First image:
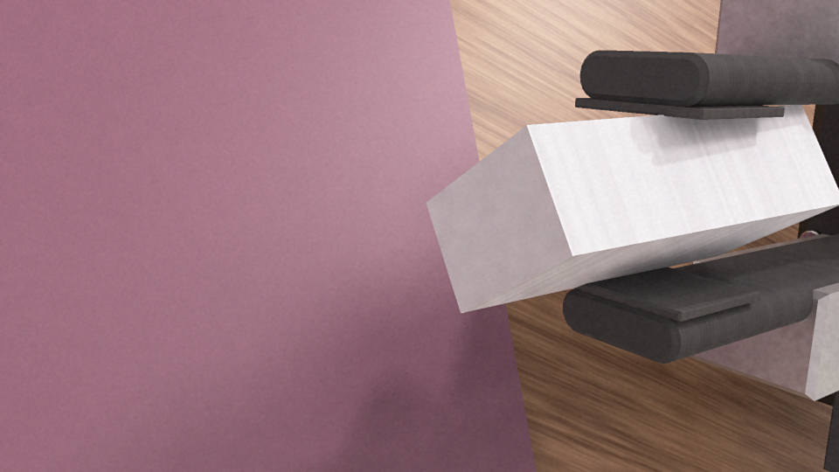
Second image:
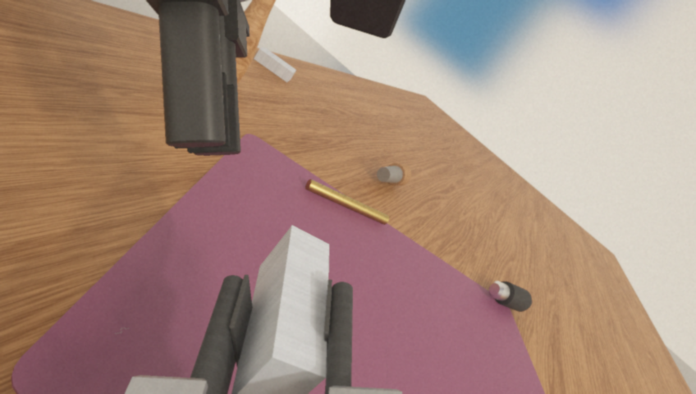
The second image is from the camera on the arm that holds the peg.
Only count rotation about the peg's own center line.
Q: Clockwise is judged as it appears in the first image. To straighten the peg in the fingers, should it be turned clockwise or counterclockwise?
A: Clockwise
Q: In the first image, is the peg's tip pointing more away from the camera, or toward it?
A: Toward
